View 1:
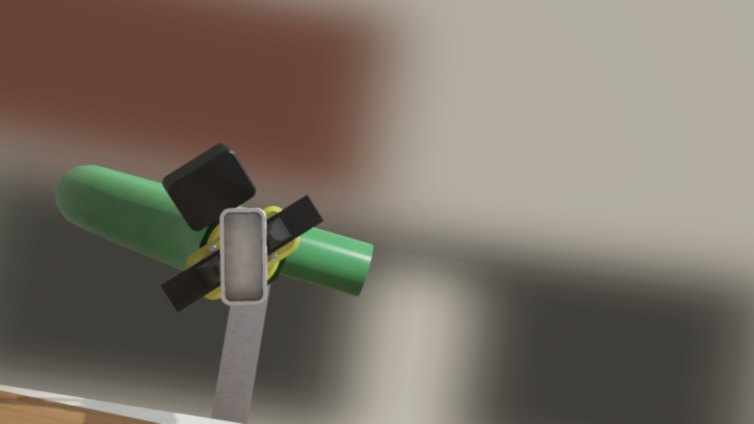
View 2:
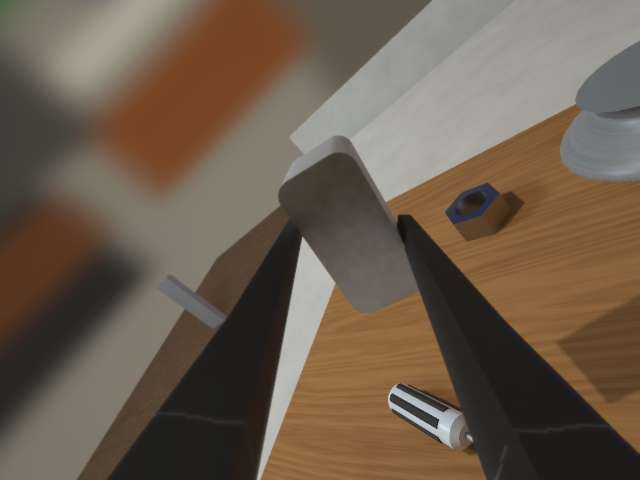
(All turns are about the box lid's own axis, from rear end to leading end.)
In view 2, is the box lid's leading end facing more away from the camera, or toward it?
away
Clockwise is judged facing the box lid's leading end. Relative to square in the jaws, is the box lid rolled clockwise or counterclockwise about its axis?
clockwise
